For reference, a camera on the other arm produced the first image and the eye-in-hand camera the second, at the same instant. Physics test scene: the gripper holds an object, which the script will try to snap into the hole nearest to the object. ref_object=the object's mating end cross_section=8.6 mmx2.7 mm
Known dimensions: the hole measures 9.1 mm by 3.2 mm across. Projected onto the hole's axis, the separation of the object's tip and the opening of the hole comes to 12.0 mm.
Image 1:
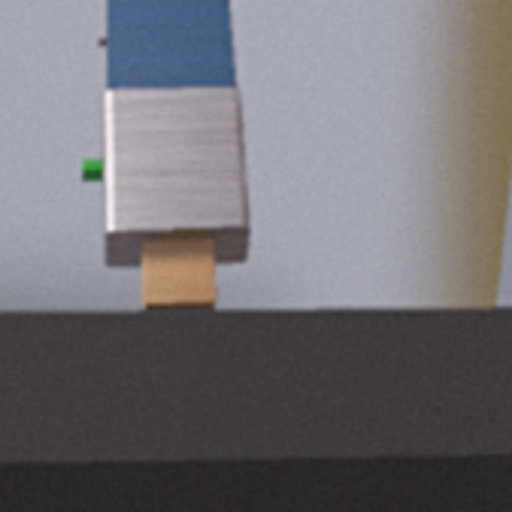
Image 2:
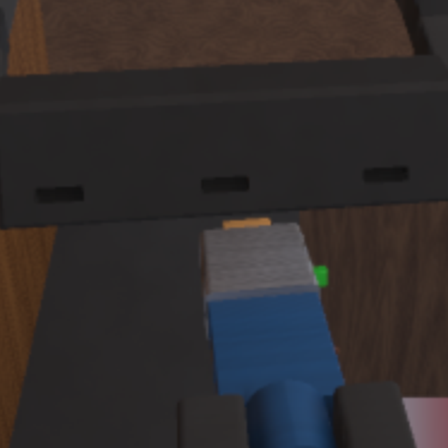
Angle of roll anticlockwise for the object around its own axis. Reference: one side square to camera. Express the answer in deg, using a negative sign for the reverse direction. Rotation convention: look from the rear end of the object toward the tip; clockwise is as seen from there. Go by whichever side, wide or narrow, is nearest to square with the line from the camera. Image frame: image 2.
-9

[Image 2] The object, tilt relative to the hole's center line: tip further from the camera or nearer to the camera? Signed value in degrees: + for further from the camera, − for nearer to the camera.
1

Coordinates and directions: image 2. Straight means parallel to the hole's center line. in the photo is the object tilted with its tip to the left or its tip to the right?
left

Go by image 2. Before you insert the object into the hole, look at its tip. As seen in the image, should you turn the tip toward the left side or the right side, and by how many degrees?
The right side, 2 degrees

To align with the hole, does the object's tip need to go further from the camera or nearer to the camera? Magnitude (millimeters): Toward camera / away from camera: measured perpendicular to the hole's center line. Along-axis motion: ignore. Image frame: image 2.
3 mm nearer

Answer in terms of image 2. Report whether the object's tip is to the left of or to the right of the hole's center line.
right

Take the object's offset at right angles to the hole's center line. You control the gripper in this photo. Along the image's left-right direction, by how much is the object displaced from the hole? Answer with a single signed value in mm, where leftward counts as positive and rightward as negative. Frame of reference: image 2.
-3 mm
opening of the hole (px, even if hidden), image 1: (209, 395)
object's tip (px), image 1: (179, 308)
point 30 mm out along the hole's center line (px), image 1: (204, 167)
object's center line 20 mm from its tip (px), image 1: (173, 164)
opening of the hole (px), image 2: (225, 184)
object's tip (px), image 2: (246, 226)
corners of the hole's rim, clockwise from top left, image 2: (201, 178), (248, 175), (248, 190), (202, 193)
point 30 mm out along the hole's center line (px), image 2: (233, 267)
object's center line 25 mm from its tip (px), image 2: (260, 300)
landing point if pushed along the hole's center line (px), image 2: (242, 195)
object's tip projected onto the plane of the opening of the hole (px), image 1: (180, 407)
